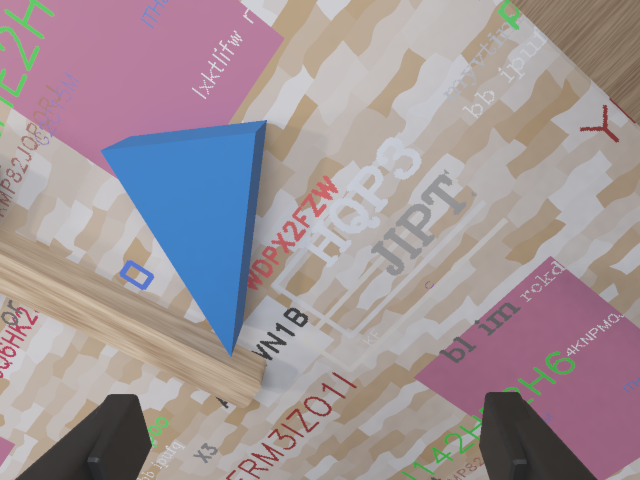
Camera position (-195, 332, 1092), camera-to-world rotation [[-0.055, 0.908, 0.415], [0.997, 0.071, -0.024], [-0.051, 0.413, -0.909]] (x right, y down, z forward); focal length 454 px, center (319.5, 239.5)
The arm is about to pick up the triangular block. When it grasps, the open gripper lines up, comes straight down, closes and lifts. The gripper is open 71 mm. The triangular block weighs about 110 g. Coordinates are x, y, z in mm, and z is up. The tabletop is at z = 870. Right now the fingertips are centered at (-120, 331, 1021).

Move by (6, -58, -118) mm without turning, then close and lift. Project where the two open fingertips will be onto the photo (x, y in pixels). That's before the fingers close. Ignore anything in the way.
(124, 222) and (277, 217)

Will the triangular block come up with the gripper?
No.

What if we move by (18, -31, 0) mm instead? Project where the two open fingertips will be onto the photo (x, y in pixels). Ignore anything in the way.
(24, 466) and (326, 468)

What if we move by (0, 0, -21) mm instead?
(179, 356) and (457, 353)

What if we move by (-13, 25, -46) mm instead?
(285, 275) and (533, 269)

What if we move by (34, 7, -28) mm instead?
(218, 433) and (457, 433)

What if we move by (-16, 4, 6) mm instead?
(146, 383) and (530, 380)

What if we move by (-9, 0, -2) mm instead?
(145, 383) and (487, 381)

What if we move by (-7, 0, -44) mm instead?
(202, 288) and (444, 283)
